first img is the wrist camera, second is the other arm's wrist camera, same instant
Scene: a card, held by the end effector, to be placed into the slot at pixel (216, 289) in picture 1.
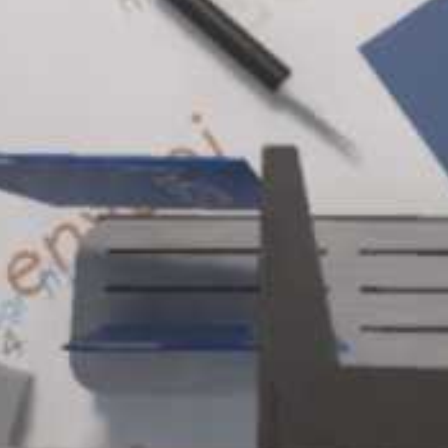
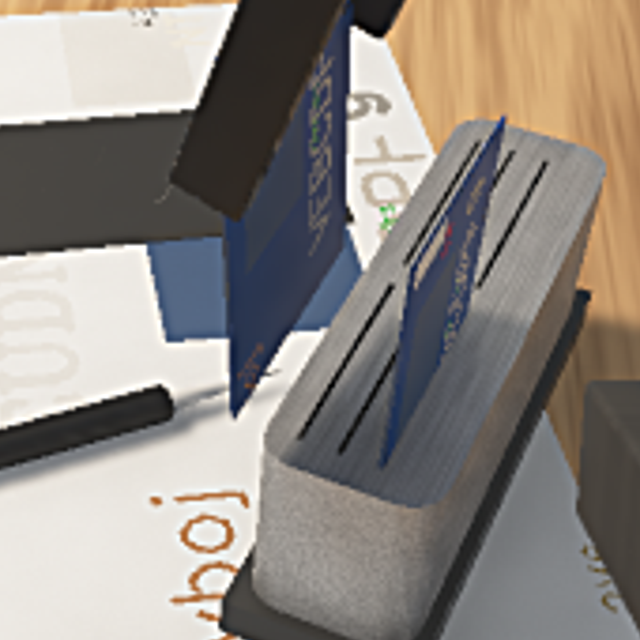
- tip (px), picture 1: [168, 207]
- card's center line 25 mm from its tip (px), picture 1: [146, 197]
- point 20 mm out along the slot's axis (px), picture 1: [213, 292]
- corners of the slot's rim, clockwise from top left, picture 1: [109, 285], [324, 287], [324, 292], [108, 291]
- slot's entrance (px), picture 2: [386, 370]
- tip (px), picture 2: [290, 329]
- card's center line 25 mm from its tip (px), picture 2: [289, 240]
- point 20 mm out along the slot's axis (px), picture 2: [397, 299]
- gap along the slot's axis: 13 mm
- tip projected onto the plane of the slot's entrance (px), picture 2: [286, 376]
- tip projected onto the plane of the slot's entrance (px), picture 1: [173, 210]

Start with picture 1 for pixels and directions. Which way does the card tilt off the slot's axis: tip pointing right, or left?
right

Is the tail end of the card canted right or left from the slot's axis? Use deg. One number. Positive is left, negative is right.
5

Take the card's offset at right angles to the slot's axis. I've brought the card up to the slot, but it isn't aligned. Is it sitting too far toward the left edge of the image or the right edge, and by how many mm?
The left edge, 11 mm

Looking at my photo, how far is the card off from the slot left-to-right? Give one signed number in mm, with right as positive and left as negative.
-11 mm

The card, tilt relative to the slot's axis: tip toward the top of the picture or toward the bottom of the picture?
down

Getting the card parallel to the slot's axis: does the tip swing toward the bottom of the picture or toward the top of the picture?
up

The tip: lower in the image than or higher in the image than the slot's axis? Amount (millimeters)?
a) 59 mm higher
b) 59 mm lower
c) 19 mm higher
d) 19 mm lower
c

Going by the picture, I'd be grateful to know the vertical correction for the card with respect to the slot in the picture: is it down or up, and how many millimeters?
Down, 19 mm

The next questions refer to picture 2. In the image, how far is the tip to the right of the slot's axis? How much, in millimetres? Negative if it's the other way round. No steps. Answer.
-21

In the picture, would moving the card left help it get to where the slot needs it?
No

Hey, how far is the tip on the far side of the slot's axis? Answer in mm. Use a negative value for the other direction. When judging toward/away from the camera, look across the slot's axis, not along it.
-5

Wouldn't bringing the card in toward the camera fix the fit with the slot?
No
